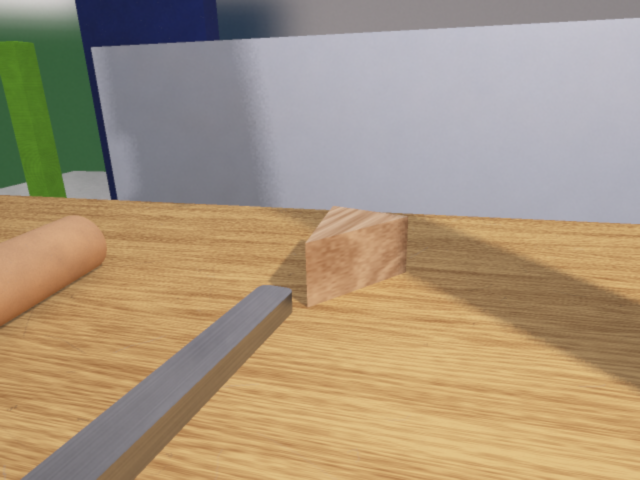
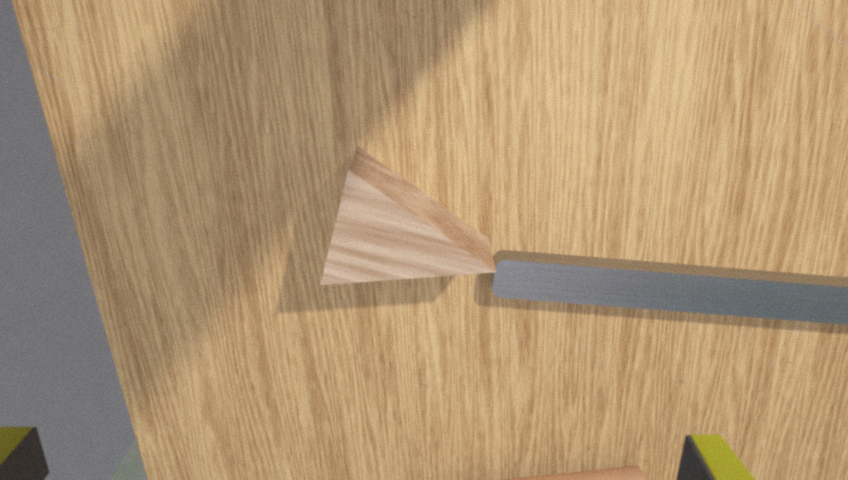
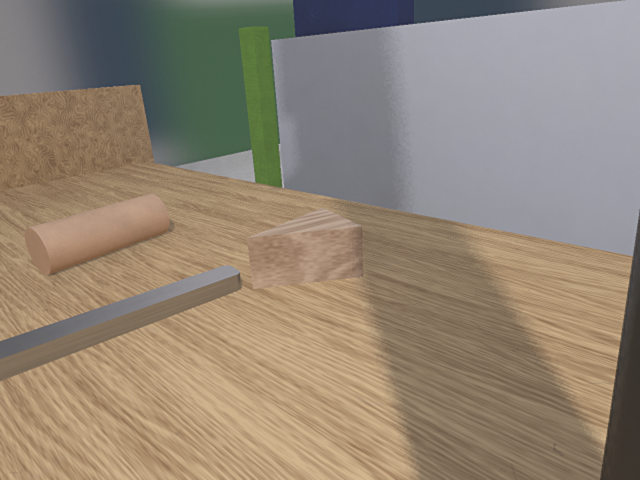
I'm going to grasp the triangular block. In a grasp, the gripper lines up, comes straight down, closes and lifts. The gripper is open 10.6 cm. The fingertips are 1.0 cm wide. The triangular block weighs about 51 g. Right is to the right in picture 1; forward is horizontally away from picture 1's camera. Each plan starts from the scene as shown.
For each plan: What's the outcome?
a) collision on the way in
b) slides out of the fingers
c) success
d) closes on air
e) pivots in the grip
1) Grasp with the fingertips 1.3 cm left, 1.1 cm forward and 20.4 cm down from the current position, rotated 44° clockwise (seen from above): a
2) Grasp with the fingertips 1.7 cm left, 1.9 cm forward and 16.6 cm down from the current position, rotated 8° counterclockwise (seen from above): d
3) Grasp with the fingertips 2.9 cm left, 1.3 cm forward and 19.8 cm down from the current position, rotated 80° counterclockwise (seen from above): c
